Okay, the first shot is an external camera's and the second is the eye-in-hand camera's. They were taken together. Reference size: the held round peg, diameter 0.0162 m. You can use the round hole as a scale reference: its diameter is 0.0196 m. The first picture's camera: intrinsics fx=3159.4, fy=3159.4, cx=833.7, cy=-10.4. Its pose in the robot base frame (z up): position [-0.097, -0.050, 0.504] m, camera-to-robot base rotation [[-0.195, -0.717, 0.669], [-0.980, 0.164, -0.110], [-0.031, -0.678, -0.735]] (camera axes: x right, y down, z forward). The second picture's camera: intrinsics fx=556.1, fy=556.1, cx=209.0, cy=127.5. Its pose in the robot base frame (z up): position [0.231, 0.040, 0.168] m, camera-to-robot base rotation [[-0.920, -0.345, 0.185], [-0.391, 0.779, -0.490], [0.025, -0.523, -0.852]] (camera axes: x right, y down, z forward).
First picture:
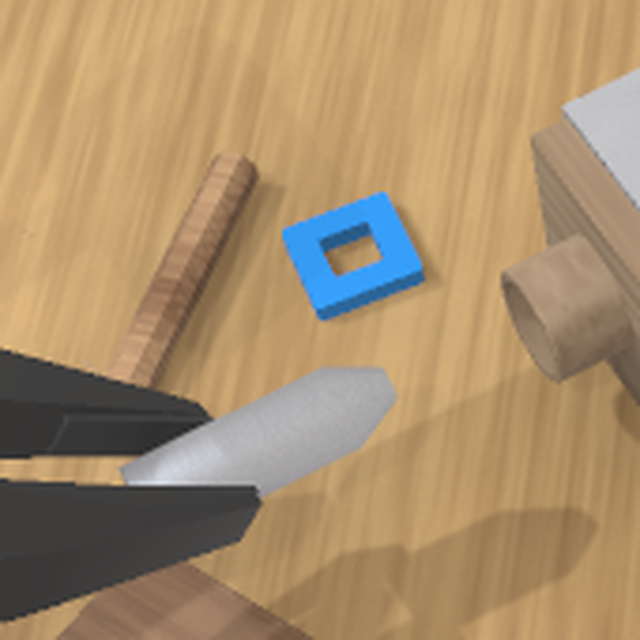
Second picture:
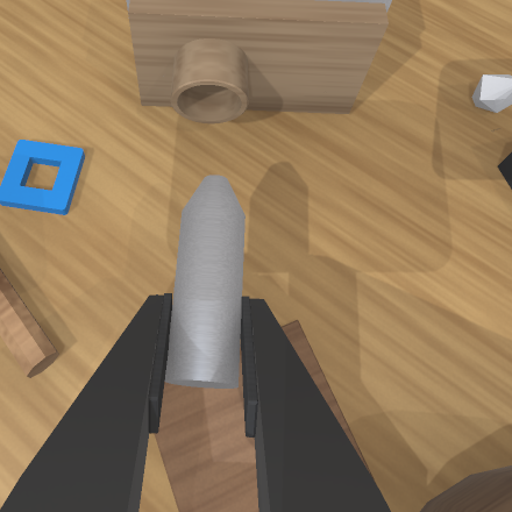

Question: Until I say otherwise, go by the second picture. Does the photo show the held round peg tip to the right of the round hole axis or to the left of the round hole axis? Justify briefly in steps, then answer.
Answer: Tip at (215, 179), round hole at (209, 103)
Gap along the axis ≈ 29.5 mm
Pushed straight in, it lands at (218, 88)
Its miss has a component of 8.9 px right
Scale that way ≈ 3.36 px/mm
Offset = 8.9 / 3.36 = 2.6 mm
Answer: right

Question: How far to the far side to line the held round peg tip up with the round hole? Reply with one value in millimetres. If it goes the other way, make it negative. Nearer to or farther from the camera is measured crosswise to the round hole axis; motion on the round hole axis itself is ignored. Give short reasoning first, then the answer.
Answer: The second picture: tip at (215, 179), round hole at (209, 103)
The first picture: tip at (389, 383), round hole at (529, 327)
Let g be the gap along the axis, d the offset away from the second picture's camera, and s the offset to the right in the second picture
s ≈ 2.7 mm
In the second picture it looks 20.0 mm out along the axis: 0.83 g + 0.56 d - 0.01 s = 20.0
In the first picture it looks -2.5 mm across the axis (down is positive): 0.59 d + 0.81 s = -2.5
Solving: g = 29.5 mm, d = -7.9 mm
Answer: 7.9

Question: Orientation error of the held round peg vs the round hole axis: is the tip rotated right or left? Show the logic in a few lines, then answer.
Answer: Tip at (215, 179)
30 mm back along its center line: (207, 295)
If it were straight, that would be at (212, 294)
The difference has a component of 4.5 px left
At about 4.23 px/mm, that's 4.5 / 4.23 = 1.1 mm
Its rear end leans asin(1.1 / 30) = 2° that way, so its tip points right
Answer: right
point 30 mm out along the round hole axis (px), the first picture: (386, 400)
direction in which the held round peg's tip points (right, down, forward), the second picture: [0.07, -0.87, 0.49]
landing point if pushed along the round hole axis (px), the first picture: (531, 311)

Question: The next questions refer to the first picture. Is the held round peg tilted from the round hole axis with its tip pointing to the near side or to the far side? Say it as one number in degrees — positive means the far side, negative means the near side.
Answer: -3

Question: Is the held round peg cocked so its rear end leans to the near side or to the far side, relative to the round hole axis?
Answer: far side
